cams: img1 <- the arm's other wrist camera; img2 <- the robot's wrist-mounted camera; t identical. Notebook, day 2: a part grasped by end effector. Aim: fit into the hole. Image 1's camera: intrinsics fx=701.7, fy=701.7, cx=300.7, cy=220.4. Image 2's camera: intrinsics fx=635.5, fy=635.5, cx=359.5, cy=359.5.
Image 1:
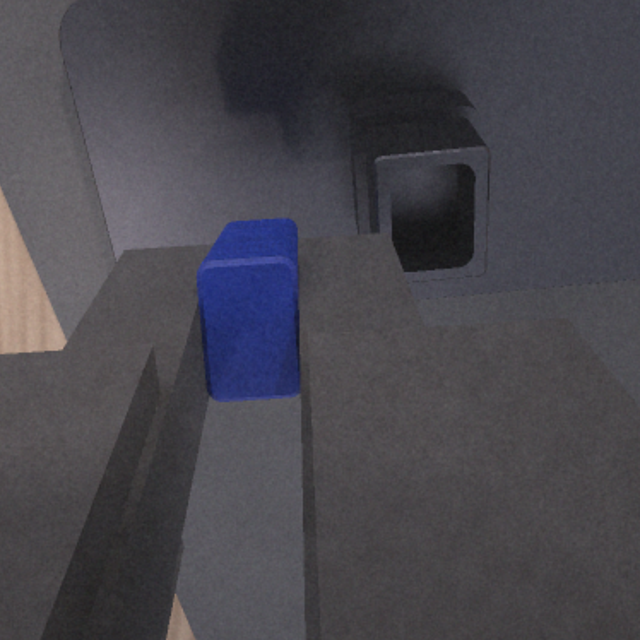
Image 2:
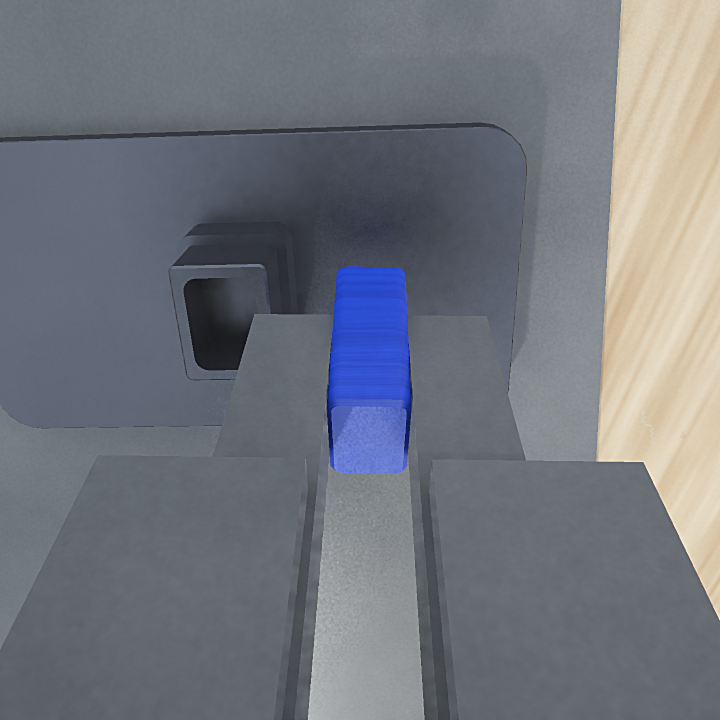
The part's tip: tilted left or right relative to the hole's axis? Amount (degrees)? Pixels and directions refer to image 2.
left, 5.8°

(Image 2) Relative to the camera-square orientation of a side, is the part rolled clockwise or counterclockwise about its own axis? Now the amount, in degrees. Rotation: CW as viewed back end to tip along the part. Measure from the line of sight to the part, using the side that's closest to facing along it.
counterclockwise, 0.2°

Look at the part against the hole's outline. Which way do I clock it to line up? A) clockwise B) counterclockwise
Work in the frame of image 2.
B

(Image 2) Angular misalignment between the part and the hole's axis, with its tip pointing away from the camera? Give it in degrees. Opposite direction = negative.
-18.2

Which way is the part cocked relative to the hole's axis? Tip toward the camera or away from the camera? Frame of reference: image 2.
toward

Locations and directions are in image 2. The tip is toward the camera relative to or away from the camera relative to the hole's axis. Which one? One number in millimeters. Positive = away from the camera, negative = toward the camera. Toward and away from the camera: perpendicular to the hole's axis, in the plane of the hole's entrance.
-14.0

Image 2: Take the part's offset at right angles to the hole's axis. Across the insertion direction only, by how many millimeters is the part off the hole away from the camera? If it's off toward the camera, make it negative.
-14.0 mm
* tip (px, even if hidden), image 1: (263, 272)
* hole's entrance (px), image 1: (433, 220)
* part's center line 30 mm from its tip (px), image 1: (251, 329)
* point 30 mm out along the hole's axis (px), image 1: (480, 334)
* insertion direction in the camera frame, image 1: [-0.03, -0.47, 0.88]
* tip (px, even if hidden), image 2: (370, 303)
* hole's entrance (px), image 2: (224, 325)
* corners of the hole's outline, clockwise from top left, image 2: (181, 278), (253, 277), (264, 369), (196, 370)
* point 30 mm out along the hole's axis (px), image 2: (180, 407)
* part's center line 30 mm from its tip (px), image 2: (368, 437)
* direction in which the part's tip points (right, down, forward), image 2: [0.02, -0.72, 0.70]
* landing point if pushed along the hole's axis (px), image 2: (370, 297)
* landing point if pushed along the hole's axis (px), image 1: (264, 263)

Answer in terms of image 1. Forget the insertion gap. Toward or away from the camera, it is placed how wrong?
Too far away from the camera

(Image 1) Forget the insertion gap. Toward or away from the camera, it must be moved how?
Toward the camera
